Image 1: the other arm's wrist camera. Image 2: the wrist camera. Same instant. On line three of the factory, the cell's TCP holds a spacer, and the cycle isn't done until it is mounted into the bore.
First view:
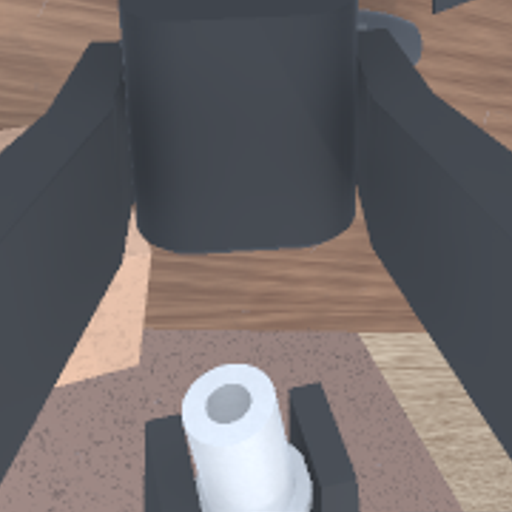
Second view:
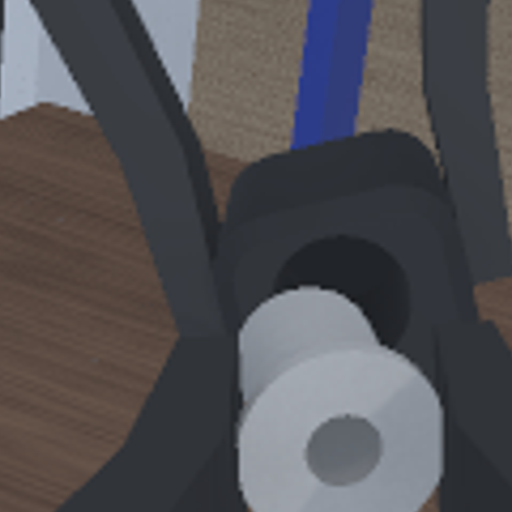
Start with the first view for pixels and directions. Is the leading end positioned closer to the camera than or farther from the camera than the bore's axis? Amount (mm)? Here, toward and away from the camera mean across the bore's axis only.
closer, 5.1 mm

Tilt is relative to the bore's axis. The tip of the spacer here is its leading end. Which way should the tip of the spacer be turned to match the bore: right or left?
Right

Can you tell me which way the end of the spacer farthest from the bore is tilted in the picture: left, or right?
Right

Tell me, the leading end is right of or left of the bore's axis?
left

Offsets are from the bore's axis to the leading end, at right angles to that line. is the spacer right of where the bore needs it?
no

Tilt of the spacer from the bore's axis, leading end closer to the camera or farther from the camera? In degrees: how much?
closer, 5.5°
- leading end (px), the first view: x=228, y=403
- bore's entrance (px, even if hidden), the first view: x=241, y=207
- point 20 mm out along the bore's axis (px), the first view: x=246, y=321
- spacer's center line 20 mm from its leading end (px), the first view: x=251, y=490
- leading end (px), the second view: x=304, y=353
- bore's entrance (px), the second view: x=341, y=303
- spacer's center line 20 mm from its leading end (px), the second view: x=340, y=442
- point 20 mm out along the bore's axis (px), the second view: x=344, y=361
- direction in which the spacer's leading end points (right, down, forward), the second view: [-0.28, -0.26, 0.92]
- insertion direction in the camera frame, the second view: [-0.13, -0.20, 0.97]
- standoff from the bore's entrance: 29.9 mm
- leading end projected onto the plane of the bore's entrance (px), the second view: x=306, y=267
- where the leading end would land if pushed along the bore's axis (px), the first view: x=220, y=232
